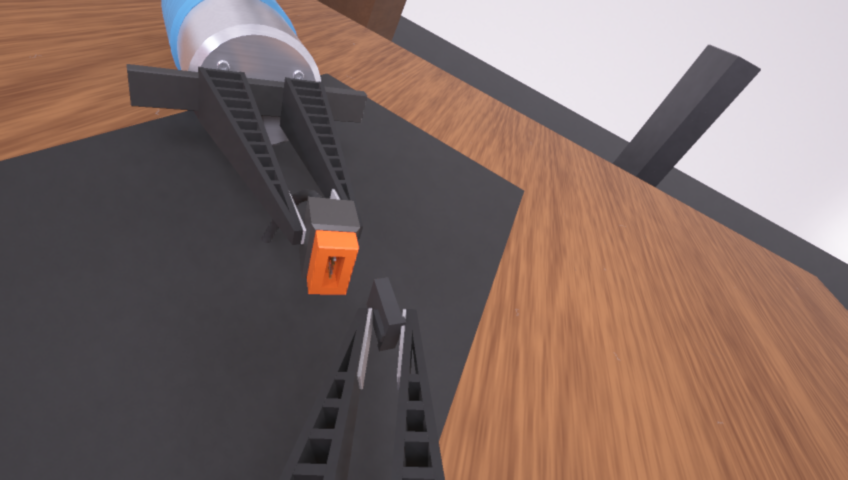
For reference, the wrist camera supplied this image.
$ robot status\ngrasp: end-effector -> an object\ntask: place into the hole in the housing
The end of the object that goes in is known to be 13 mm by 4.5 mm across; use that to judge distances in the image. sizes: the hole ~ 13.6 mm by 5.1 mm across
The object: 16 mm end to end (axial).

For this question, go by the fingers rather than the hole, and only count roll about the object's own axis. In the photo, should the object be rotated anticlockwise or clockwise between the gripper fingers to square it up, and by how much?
It should be rotated 16° anticlockwise between the fingers.
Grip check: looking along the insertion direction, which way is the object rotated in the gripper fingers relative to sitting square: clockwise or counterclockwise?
Clockwise
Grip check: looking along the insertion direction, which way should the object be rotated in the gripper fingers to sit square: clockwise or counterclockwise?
Counterclockwise
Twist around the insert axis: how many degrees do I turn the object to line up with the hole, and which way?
4°, clockwise
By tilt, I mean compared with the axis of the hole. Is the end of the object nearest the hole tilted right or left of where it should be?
left
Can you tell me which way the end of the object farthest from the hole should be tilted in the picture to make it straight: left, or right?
Left
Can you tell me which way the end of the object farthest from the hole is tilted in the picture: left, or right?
Right
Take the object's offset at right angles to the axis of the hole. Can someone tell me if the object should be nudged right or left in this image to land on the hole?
It should be nudged left.
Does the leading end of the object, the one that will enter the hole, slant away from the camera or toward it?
toward
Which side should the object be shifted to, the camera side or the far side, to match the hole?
The camera side, 3.3 mm.
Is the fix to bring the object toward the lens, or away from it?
Toward the lens, 3.3 mm.
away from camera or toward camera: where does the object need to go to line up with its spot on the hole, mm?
toward camera, 3.3 mm
